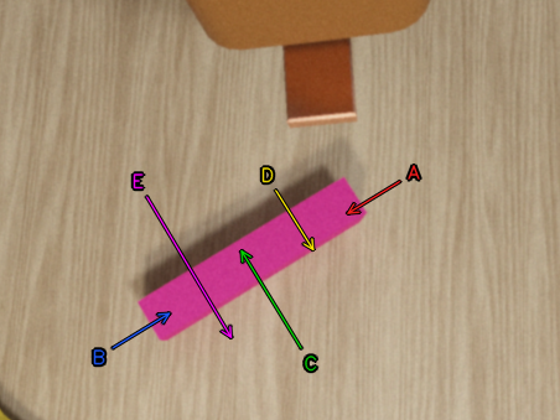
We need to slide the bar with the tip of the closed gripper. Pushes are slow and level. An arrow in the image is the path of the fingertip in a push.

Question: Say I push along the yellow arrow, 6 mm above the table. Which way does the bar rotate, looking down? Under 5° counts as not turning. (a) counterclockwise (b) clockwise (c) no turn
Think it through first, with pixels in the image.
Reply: The push goes from (275, 190) to (313, 249).
In the image, it goes mostly down.
The center of mass is at (253, 260).
The push's line passes right of the center of mass.
Pushing down, right of the center of mass, turns it clockwise.
Answer: b
